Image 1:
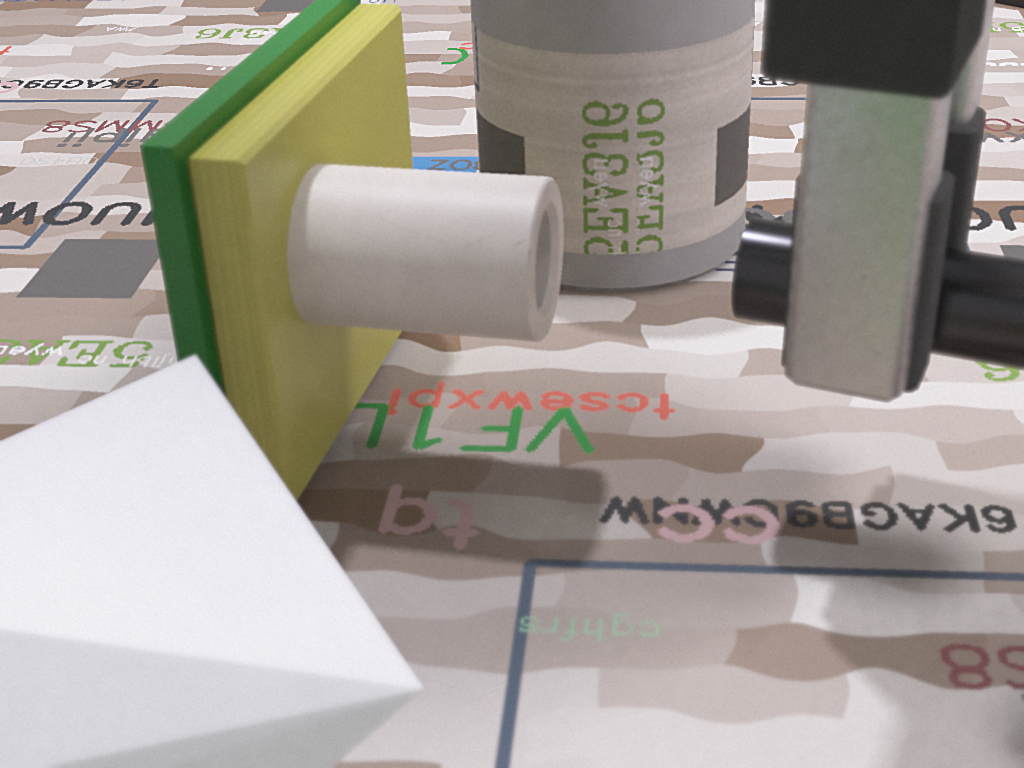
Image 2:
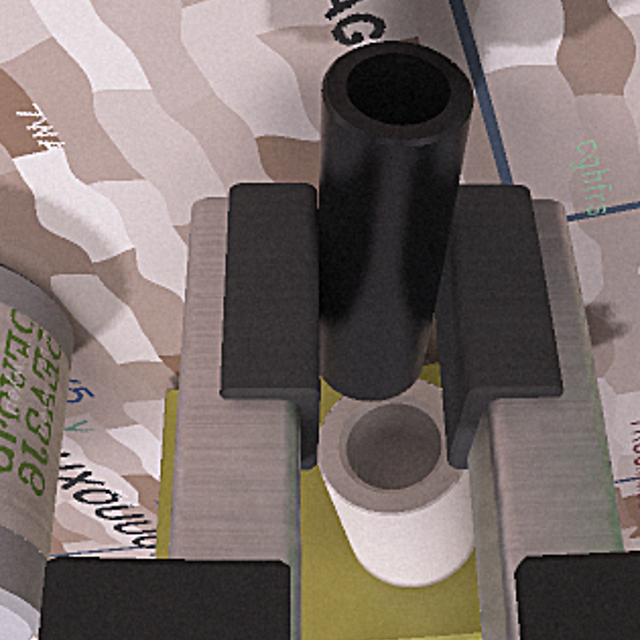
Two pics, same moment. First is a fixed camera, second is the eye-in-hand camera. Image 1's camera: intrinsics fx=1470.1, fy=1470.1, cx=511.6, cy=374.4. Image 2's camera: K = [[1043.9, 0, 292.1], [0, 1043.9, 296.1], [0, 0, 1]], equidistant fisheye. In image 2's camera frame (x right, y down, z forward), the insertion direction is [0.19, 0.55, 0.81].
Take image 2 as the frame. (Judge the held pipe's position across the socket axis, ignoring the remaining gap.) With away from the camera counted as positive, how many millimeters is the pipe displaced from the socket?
-0.9 mm
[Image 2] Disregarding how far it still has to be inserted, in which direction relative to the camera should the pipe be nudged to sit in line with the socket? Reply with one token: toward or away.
away
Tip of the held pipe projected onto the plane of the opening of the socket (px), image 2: (393, 448)
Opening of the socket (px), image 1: (547, 260)
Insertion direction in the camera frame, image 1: [-0.97, -0.08, 0.22]
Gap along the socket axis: 3.05 cm
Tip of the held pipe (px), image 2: (369, 353)
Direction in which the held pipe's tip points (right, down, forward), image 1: [-0.91, -0.19, 0.37]
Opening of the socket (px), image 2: (393, 442)
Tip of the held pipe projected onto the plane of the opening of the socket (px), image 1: (547, 254)
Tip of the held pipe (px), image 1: (746, 268)
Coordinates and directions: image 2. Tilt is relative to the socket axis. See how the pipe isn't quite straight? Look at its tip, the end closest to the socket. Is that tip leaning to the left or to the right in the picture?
Left
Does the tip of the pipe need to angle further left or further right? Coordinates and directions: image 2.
Further right
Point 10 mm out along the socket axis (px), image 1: (611, 264)
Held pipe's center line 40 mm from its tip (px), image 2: (391, 153)
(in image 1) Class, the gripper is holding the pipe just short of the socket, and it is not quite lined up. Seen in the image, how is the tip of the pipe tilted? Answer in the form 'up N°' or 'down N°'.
up 5.6°
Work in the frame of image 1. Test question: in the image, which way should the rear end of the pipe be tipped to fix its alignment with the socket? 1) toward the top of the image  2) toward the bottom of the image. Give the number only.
1
